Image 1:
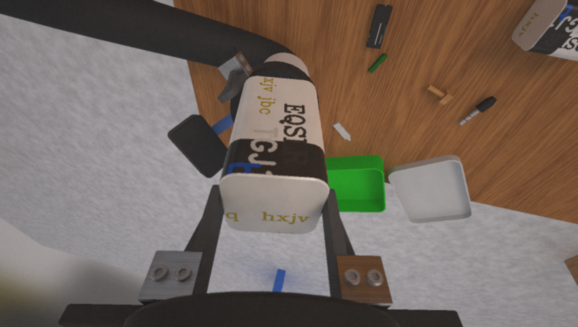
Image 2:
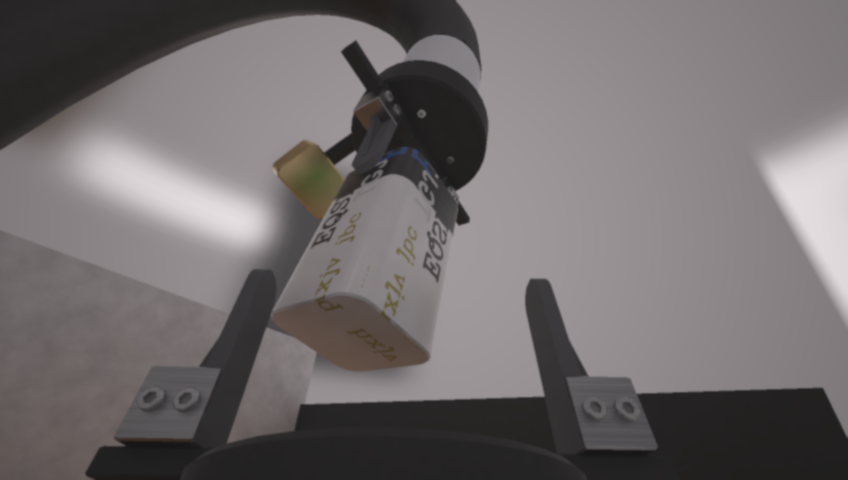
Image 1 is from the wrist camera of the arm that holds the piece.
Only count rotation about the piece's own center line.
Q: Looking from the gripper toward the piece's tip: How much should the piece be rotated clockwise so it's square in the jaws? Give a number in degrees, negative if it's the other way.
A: -3
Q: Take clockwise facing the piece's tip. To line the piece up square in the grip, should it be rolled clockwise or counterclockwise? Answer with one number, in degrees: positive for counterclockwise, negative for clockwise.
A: -3
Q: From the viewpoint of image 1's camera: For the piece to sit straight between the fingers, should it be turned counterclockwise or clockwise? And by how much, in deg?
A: Counterclockwise, 3°
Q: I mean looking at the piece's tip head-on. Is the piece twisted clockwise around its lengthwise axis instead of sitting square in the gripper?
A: No
